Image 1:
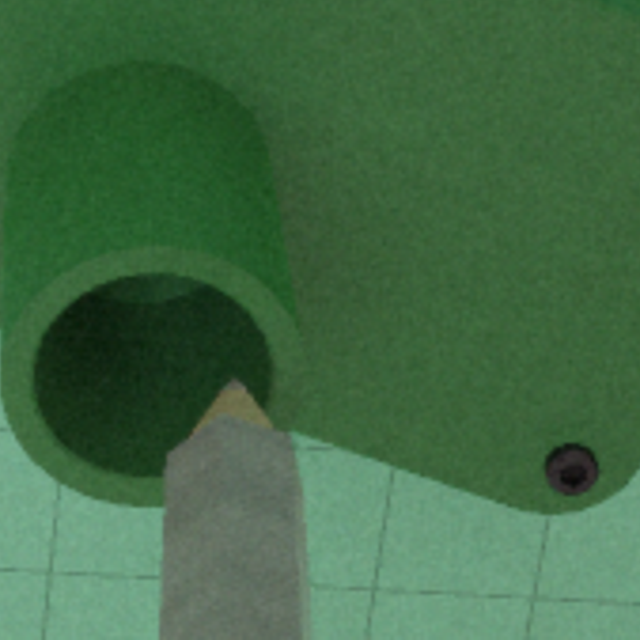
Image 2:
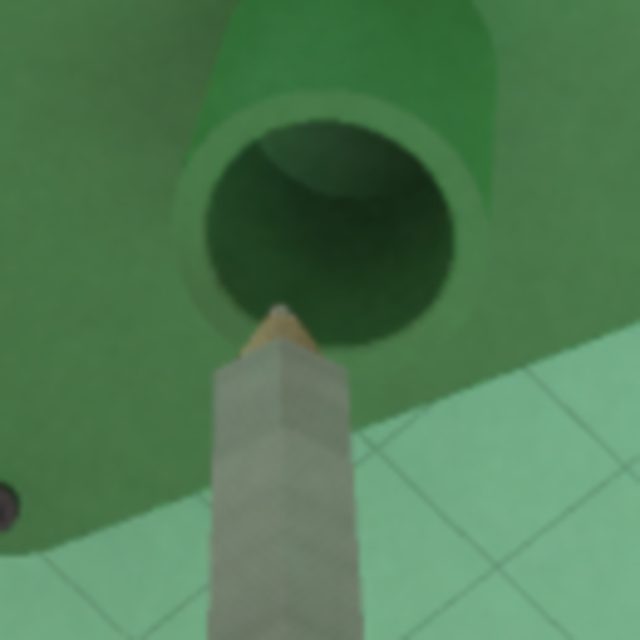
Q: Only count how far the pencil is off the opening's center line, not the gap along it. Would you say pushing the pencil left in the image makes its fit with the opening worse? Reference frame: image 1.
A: No
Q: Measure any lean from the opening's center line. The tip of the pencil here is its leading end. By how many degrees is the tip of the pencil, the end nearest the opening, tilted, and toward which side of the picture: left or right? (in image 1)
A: 3° to the right
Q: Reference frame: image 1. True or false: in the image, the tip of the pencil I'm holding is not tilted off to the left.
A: True
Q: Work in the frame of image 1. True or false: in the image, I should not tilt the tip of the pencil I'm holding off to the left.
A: False
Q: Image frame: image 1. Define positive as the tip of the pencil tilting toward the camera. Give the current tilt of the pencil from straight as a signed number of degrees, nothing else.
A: -5
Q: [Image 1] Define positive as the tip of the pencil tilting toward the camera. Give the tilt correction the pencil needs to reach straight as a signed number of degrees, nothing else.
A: 5
